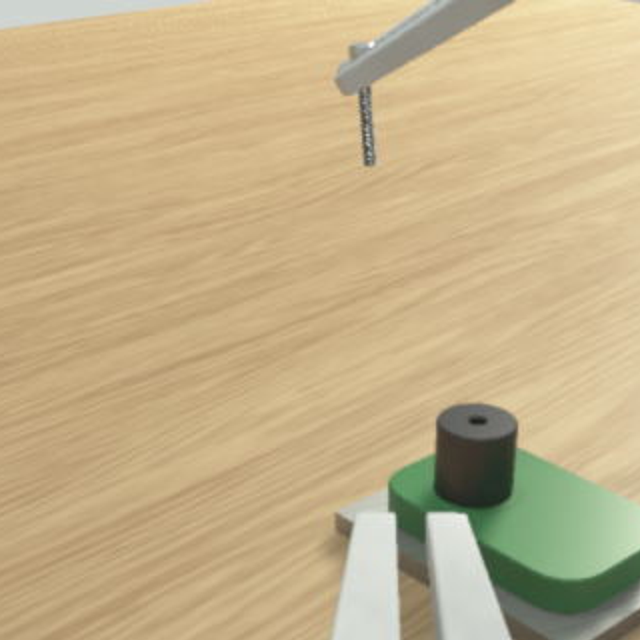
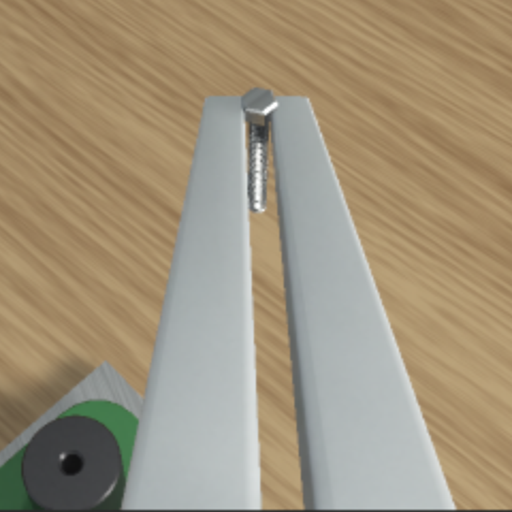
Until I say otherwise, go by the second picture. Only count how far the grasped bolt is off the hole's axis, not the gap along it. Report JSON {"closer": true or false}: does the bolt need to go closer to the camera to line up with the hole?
{"closer": true}
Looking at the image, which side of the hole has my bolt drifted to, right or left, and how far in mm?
Right, 34.0 mm
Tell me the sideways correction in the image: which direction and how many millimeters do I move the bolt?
Left, 34.0 mm
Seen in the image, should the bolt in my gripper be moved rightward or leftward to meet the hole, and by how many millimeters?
Leftward, 34.0 mm
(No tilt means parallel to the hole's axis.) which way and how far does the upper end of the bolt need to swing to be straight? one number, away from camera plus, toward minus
-5°
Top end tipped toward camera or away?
away
